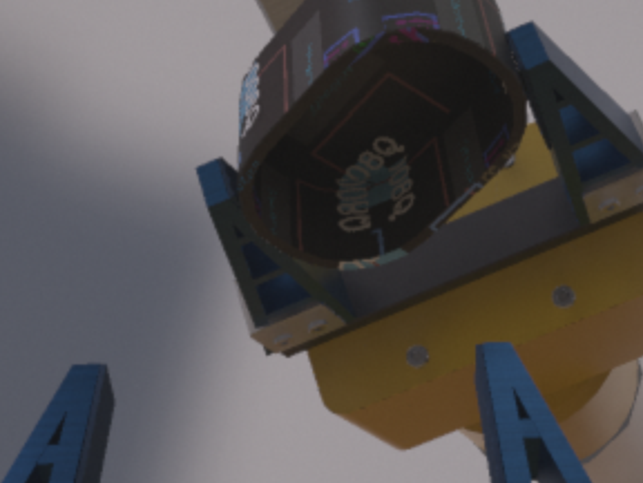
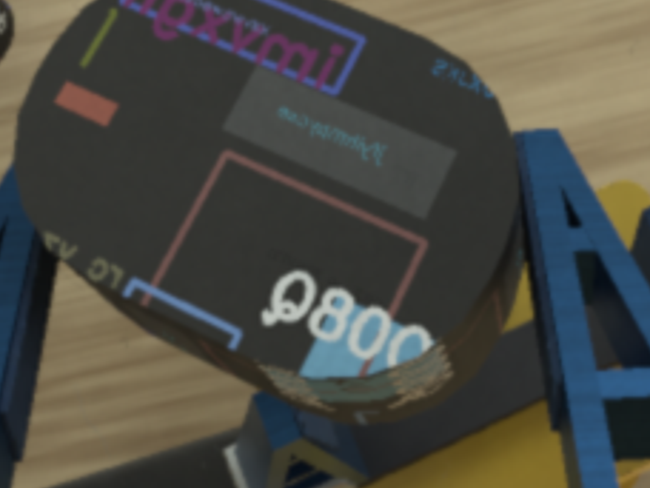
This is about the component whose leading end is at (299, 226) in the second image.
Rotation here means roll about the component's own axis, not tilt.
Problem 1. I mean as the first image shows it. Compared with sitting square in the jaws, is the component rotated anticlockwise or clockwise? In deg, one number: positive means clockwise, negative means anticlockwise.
-29.0
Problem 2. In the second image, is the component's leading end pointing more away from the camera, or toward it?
away
